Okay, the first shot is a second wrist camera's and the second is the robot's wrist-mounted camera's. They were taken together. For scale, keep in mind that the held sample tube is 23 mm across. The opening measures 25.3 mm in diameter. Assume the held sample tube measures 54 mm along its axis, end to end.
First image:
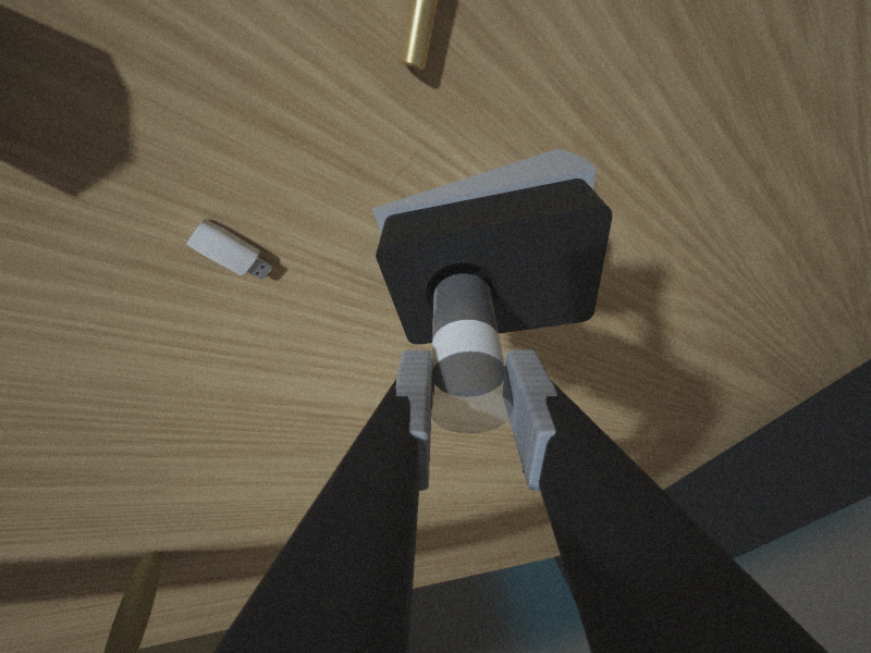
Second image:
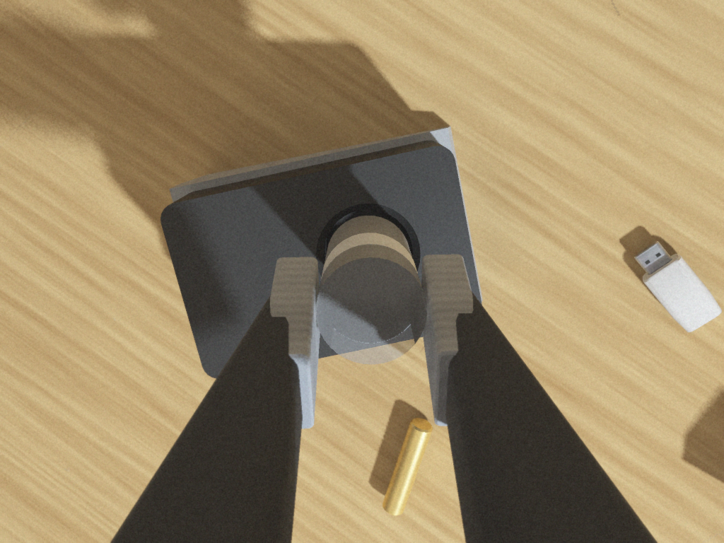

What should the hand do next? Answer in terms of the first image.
It's lined up and straight, so push it straight in.
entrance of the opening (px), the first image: x=461, y=294
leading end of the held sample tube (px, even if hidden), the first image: x=462, y=296
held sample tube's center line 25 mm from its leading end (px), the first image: x=465, y=340
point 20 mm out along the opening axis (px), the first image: x=464, y=328
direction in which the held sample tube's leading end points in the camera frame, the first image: [0.00, -0.70, 0.71]
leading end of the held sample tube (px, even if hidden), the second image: x=368, y=255
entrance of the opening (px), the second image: x=368, y=255
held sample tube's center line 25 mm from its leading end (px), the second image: x=369, y=277
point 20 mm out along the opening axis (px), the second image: x=369, y=272
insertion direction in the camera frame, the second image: [-0.01, -0.24, 0.97]
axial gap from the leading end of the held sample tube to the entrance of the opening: 1.3 mm
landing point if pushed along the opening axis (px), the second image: x=368, y=254
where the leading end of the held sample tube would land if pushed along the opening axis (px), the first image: x=461, y=294
